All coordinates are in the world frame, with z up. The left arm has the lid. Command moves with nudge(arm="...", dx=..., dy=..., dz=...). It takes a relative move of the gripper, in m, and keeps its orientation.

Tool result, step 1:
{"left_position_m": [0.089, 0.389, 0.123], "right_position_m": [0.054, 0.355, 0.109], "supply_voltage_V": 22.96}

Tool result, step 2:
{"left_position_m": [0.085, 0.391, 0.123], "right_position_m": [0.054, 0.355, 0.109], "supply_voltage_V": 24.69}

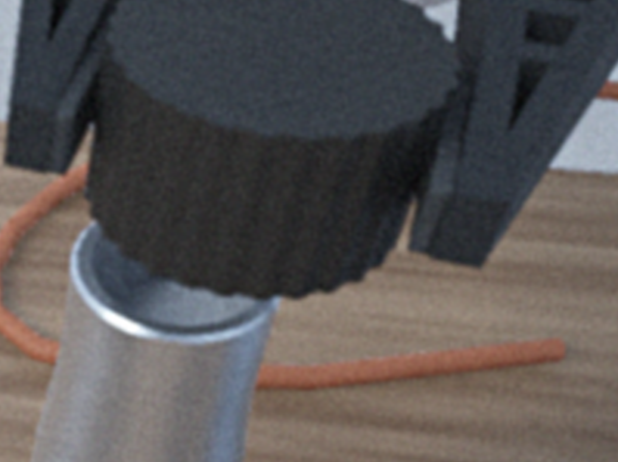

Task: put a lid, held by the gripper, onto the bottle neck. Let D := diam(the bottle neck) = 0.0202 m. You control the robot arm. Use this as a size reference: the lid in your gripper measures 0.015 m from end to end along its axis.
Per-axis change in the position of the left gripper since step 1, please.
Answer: [-0.004, 0.002, 0.000]

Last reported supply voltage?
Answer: 24.69 V

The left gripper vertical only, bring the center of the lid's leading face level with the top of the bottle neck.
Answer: nudge(arm="left", dx=0.000, dy=0.000, dz=-0.012)
